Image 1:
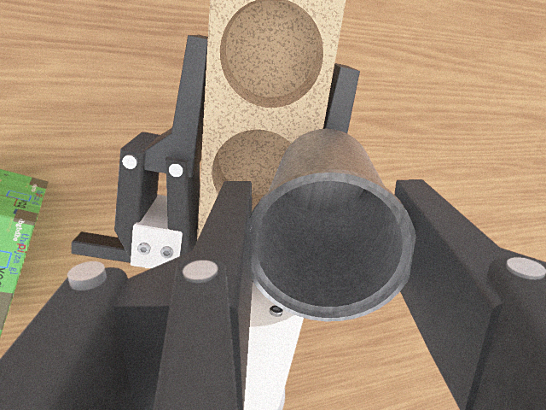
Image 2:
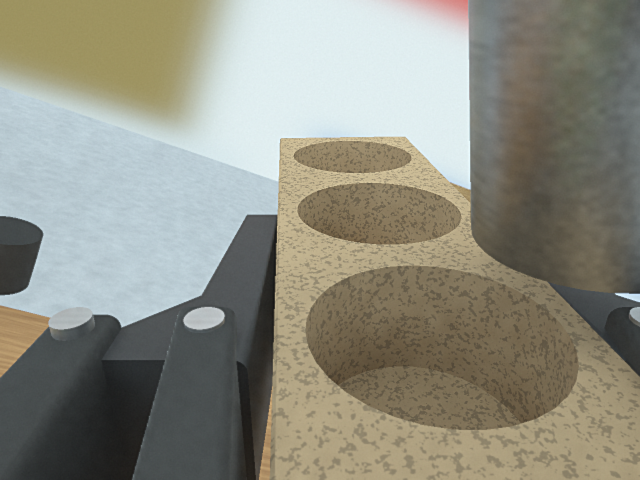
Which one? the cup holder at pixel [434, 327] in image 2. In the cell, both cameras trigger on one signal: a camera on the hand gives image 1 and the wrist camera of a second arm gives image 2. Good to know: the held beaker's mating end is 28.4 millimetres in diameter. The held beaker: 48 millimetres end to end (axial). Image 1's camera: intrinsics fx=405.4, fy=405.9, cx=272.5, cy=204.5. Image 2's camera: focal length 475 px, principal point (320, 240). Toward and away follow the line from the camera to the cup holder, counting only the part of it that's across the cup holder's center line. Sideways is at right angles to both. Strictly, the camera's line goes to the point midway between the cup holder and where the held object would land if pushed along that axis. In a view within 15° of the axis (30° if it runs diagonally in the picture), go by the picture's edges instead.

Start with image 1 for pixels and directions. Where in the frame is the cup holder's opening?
(257, 174)
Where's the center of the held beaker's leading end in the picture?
(324, 173)
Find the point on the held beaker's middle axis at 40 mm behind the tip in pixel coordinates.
(327, 235)
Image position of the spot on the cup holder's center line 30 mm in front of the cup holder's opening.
(255, 213)
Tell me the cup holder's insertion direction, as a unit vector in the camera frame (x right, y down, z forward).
[-0.01, -0.41, 0.91]
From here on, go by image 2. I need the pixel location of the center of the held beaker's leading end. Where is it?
(588, 230)
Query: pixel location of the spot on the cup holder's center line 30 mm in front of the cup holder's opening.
(469, 61)
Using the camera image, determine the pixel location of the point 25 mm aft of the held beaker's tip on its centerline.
(625, 12)
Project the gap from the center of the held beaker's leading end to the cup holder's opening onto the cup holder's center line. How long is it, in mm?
9.3 mm
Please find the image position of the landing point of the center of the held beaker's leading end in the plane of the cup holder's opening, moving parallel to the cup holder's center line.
(571, 293)
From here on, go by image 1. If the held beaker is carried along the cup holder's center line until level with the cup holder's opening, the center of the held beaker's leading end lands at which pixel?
(321, 163)
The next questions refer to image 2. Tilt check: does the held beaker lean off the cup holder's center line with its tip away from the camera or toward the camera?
away
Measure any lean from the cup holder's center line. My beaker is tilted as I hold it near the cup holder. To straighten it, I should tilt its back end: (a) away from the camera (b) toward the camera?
a
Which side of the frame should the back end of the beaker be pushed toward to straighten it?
Right
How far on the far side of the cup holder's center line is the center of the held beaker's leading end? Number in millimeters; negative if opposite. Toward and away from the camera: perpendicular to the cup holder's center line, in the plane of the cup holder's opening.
+15.7
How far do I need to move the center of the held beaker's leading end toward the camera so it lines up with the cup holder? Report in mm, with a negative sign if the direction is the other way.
+15.7
